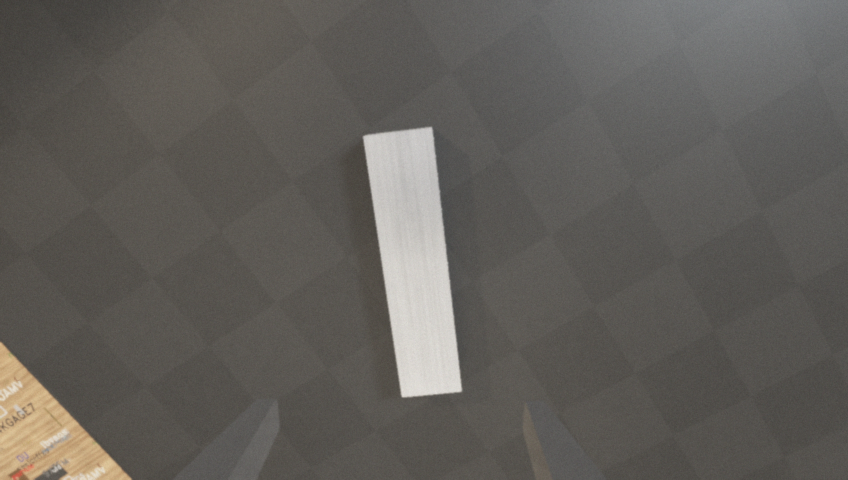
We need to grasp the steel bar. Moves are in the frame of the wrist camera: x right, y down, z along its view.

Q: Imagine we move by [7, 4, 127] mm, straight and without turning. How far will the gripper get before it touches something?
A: All the way
